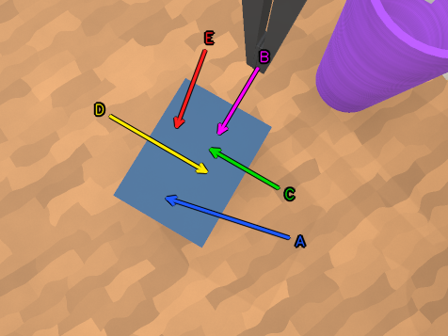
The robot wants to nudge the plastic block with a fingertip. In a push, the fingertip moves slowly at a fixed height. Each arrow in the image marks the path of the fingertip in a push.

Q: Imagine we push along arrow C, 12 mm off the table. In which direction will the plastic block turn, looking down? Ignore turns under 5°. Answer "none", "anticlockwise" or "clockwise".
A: anticlockwise
